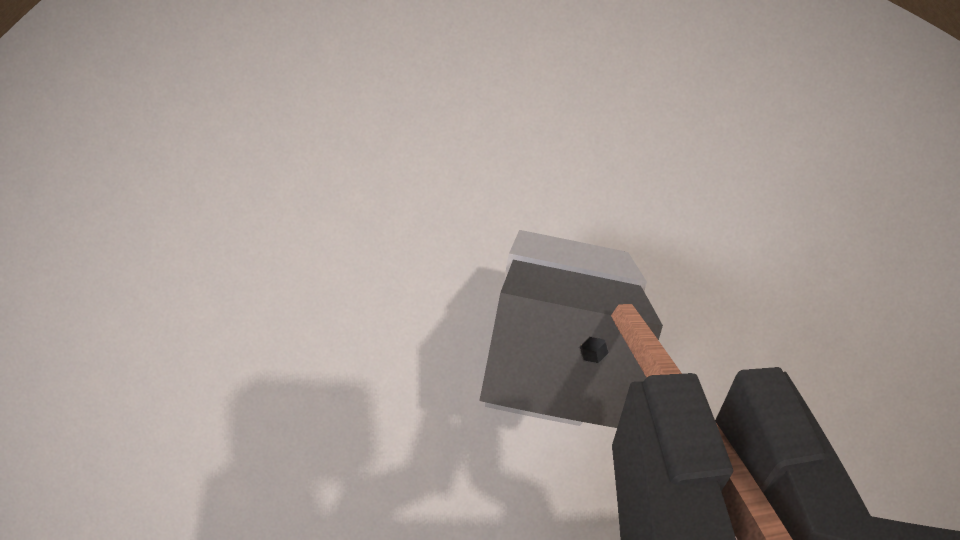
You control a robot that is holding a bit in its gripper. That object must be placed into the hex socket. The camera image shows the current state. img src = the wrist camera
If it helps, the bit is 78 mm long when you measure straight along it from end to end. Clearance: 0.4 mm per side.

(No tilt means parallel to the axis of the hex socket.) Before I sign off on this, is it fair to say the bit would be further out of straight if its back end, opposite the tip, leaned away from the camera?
Yes

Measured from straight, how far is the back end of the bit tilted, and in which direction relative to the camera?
6°, away from the camera

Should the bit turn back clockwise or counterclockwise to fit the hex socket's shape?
clockwise

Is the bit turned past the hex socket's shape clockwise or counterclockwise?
counterclockwise

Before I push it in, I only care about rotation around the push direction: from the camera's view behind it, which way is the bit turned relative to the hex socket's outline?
Counterclockwise

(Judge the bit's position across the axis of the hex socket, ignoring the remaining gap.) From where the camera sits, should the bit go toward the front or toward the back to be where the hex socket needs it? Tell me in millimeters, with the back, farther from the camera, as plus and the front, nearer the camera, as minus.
+7.3 mm

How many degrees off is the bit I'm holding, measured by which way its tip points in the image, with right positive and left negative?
-7°

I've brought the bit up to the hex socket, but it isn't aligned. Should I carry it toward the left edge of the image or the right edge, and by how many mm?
The left edge, 8.1 mm

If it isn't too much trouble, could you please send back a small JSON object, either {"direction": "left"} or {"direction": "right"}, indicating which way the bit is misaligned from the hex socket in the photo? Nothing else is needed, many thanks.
{"direction": "right"}
